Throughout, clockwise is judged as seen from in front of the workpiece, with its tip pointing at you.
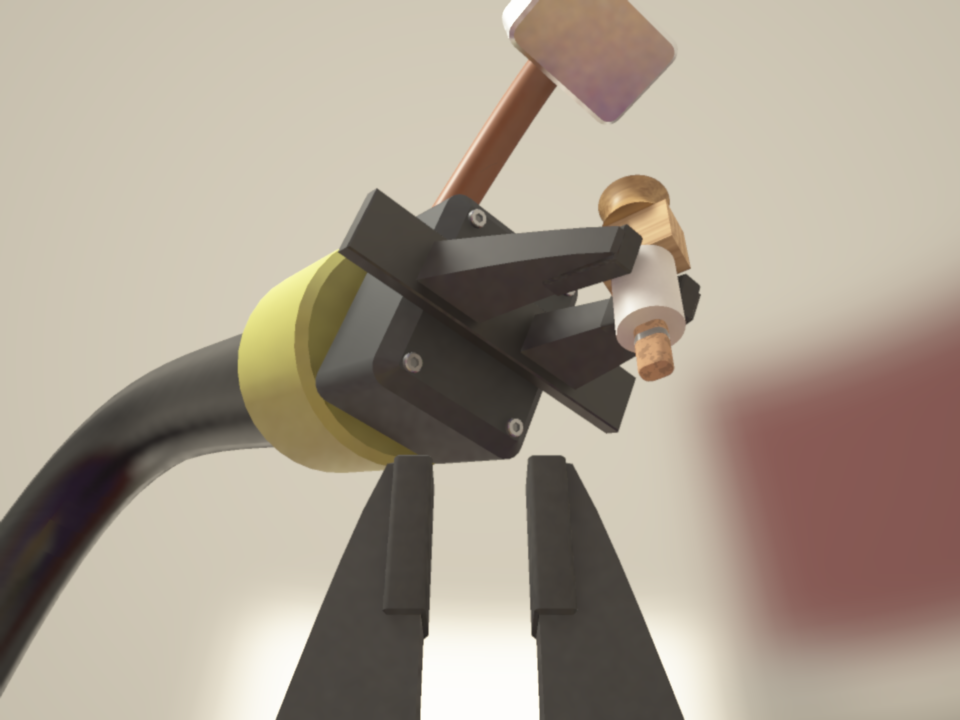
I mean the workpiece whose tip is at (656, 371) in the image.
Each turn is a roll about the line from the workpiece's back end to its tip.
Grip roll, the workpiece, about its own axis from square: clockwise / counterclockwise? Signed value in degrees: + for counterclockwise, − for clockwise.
-17
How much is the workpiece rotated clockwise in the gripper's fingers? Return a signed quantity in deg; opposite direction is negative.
17
